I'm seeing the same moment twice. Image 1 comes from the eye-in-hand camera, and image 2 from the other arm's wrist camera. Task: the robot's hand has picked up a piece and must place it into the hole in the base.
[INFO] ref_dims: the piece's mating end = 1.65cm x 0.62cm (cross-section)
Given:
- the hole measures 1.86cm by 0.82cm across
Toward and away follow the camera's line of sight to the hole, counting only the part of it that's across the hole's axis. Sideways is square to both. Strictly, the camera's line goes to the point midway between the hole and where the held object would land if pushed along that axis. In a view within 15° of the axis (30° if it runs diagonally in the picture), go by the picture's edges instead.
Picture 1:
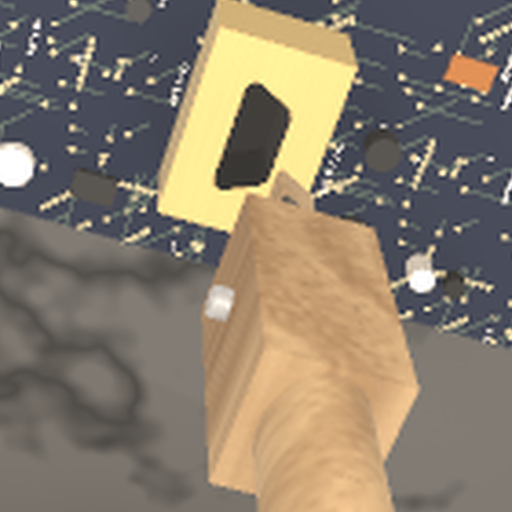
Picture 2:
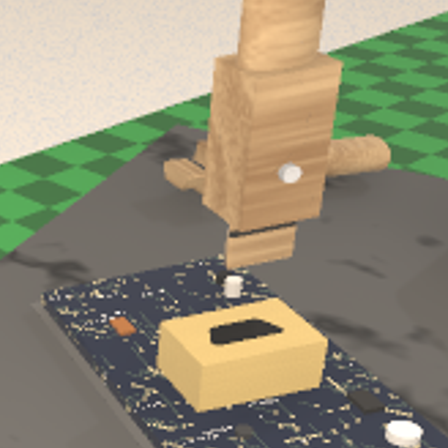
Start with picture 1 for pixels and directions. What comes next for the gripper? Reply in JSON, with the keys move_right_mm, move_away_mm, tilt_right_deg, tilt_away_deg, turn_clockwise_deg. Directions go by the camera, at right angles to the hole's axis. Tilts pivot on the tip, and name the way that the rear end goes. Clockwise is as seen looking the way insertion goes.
{"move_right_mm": -2.5, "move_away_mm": -4.4, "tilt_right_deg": -1, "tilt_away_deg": 0, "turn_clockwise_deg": -1}
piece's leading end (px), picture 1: [279, 222]
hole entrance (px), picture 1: [254, 141]
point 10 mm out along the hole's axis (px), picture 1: [256, 170]
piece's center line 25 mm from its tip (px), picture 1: [293, 316]
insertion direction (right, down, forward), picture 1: [0.01, -0.46, 0.89]
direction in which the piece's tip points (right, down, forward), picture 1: [-0.02, -0.46, 0.89]
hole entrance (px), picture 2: [241, 330]
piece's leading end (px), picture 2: [253, 257]
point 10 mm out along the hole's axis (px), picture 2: [246, 297]
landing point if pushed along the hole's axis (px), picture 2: [244, 320]
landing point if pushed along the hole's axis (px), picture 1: [273, 166]
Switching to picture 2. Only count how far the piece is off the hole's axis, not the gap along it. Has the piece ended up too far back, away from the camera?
Yes
